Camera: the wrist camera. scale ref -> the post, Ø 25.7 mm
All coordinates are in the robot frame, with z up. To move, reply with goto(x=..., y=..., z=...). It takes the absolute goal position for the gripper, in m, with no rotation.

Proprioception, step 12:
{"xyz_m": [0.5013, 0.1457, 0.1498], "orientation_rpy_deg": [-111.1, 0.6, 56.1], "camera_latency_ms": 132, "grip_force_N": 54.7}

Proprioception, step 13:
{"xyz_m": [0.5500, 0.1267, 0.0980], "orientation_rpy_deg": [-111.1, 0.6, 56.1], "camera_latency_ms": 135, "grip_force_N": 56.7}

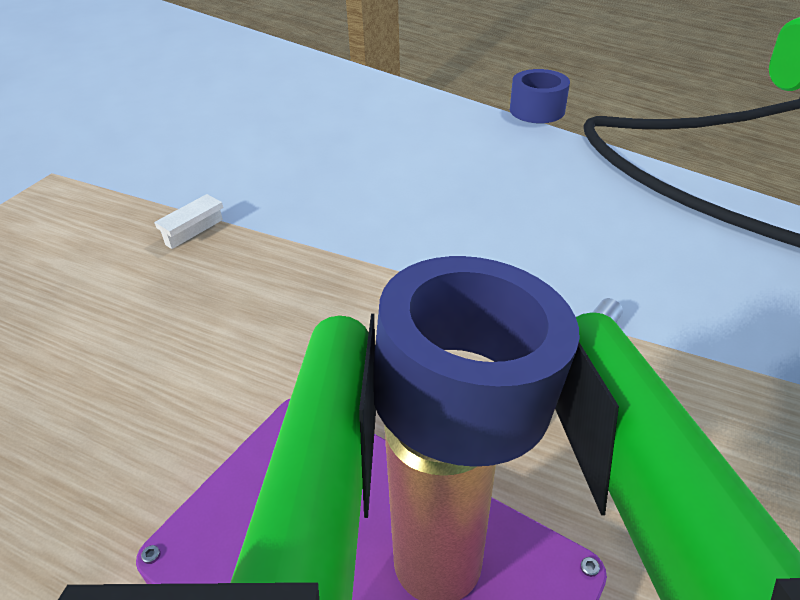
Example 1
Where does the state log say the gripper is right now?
[0.5500, 0.1267, 0.0980]
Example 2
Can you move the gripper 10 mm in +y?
goto(x=0.5500, y=0.1367, z=0.0980)
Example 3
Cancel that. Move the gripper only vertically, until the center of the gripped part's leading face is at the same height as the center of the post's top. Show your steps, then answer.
Now at [0.5500, 0.1267, 0.0980]
Move by [0.0000, 0.0000, -0.0101]
x: 0.5500 + 0.0000 = 0.5500
y: 0.1267 + 0.0000 = 0.1267
z: 0.0980 - 0.0101 = 0.0879
=> goto(x=0.5500, y=0.1267, z=0.0879)
